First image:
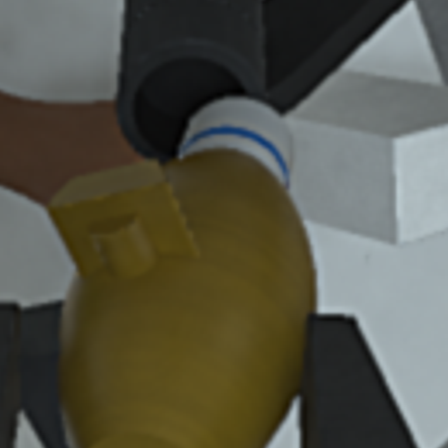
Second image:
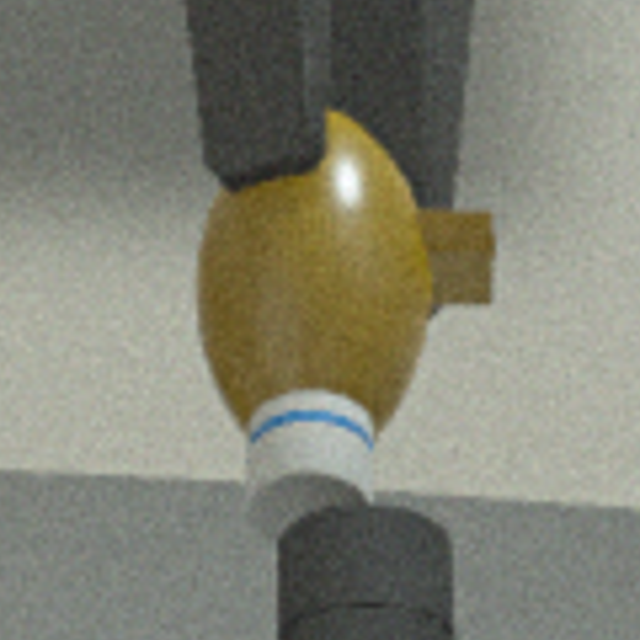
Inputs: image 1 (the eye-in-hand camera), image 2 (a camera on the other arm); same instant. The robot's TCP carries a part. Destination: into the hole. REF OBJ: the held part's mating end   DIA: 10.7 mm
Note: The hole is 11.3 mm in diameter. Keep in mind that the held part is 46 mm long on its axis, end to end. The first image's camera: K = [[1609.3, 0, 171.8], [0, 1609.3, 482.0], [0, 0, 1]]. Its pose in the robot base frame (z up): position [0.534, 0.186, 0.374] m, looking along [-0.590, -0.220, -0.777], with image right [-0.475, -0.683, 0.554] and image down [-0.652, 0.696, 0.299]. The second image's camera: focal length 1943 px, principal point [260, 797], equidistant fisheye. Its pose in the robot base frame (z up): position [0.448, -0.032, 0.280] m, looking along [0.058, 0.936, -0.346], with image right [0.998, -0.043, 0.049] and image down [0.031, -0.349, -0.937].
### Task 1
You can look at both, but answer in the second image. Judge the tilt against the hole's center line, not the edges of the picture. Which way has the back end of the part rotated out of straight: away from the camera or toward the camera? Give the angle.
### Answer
Away from the camera, 11°

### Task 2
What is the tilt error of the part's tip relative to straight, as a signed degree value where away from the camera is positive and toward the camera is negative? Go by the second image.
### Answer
-11°

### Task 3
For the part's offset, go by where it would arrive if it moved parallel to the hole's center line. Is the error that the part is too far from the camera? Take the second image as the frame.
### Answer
No

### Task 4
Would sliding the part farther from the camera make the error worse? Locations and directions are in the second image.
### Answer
No

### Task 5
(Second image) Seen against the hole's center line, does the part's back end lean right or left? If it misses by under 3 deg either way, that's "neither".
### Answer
neither
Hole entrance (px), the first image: [191, 110]
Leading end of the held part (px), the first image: [241, 143]
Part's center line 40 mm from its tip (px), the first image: [160, 425]
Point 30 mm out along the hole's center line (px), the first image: [188, 294]
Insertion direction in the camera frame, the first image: [0.02, -0.68, 0.74]
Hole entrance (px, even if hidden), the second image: [364, 542]
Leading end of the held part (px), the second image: [309, 512]
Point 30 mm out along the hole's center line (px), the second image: [359, 251]
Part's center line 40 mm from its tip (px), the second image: [314, 189]
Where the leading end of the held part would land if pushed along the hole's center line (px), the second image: [309, 523]
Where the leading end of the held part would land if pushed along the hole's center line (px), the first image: [240, 137]

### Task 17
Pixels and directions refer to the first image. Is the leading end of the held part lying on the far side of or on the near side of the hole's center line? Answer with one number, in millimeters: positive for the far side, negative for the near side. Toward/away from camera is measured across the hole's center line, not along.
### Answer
3
